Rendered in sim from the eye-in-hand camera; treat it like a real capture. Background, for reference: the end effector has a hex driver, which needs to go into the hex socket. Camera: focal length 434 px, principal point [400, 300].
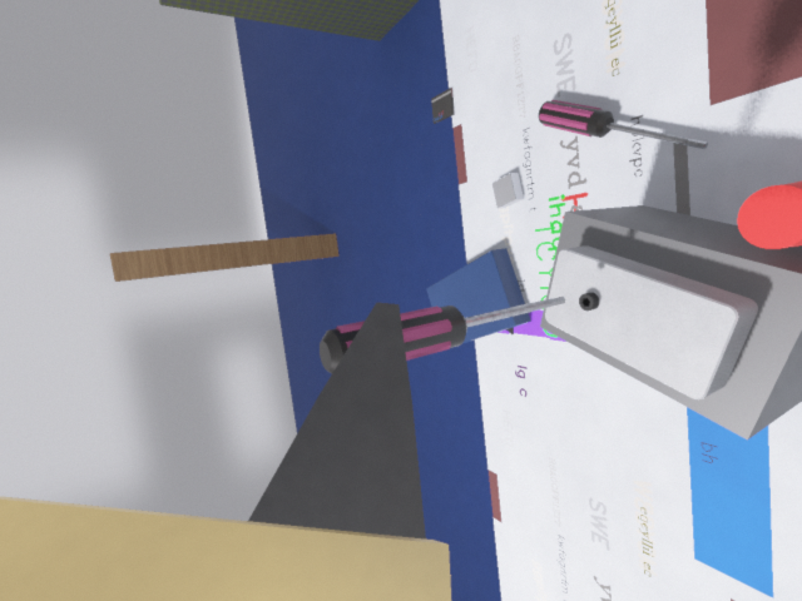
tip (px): [562, 299]
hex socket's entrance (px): [585, 302]
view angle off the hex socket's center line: 37.3°
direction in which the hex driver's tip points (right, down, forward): [0.85, -0.16, 0.50]
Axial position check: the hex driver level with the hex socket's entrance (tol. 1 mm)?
no
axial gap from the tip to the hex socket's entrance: 17.8 mm
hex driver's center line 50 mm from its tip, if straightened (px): [480, 319]
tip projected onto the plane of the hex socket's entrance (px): [587, 294]
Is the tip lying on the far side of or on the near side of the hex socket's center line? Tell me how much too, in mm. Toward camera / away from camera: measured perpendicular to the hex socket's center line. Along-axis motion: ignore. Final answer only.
near side, 1.9 mm
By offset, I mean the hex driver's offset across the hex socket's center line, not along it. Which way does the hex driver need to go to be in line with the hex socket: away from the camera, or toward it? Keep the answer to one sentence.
It needs to go away from the camera.
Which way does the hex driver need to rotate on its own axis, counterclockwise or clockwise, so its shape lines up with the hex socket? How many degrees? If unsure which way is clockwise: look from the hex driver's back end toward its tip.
Hard to tell from this view: probably between 18.0° clockwise and 26.0° counterclockwise. A closer look or another angle would help.
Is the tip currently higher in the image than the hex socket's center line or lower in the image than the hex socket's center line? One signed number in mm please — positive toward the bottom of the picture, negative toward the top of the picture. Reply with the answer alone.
-3.7
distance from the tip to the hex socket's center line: 4.2 mm
